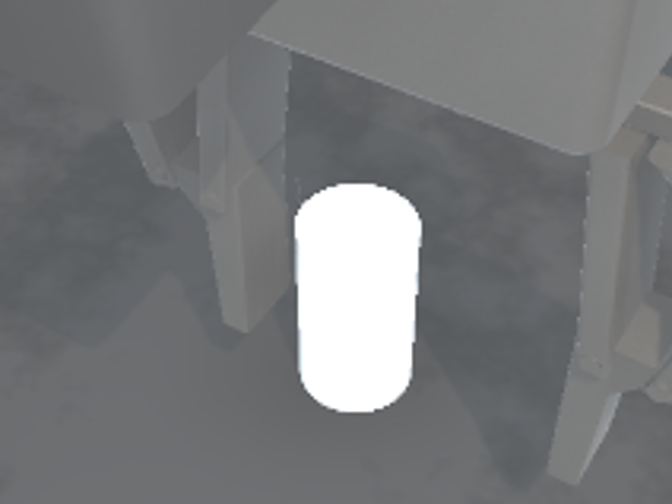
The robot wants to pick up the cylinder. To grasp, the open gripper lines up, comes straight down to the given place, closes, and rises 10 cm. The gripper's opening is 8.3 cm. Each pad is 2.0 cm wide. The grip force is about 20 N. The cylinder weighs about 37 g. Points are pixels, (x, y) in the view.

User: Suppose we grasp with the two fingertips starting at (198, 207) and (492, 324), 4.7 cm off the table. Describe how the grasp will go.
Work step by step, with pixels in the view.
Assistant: Way in: clear.
The fingers overlap it by 0.8 cm from their tips.
Width at the pads: 3.0 cm
Once gripped, the pads press on it head-on.
Weight: about 37 g
Center of mass: (356, 301), 0.7 cm horizontally from the middle of where it's gripped
The pads can hold that.
Answer: It's held firmly, and lifts cleanly.
